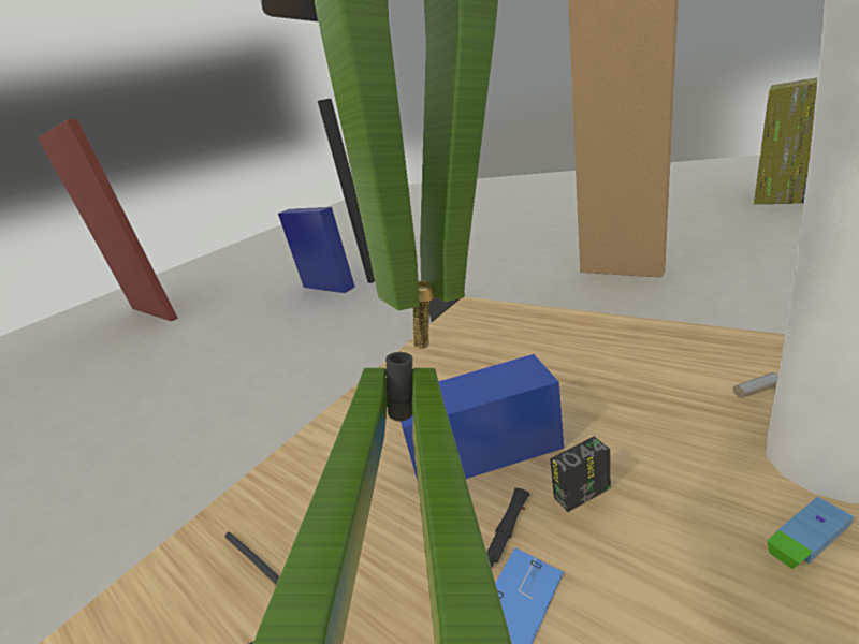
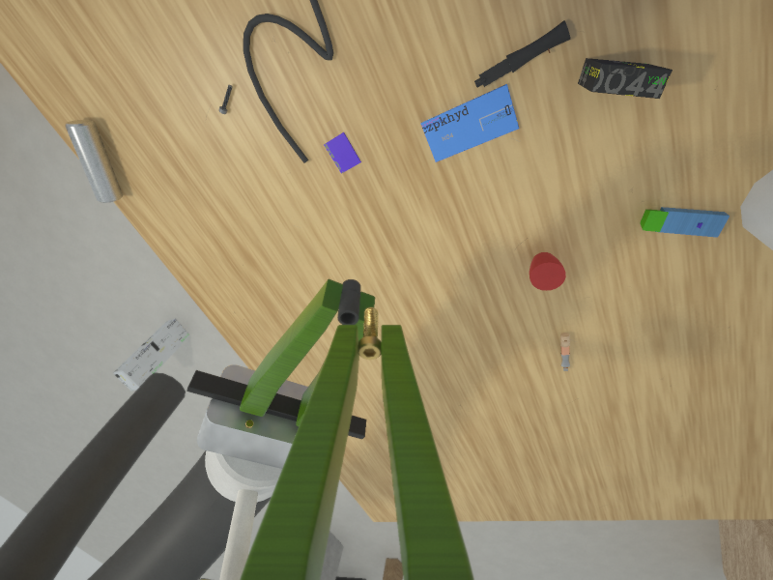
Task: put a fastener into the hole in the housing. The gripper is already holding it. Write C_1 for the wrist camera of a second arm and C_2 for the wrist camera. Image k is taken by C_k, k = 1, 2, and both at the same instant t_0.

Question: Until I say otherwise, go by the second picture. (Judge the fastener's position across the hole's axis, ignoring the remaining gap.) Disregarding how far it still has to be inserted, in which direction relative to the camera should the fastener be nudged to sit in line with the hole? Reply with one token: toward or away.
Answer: away
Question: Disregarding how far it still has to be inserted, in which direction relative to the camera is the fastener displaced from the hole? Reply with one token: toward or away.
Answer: toward
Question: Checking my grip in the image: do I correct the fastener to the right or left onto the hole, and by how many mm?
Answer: Left, 10 mm
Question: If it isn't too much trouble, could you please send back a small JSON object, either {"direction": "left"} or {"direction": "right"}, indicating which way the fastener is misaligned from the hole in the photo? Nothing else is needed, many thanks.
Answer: {"direction": "right"}
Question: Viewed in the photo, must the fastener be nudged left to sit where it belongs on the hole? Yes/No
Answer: Yes
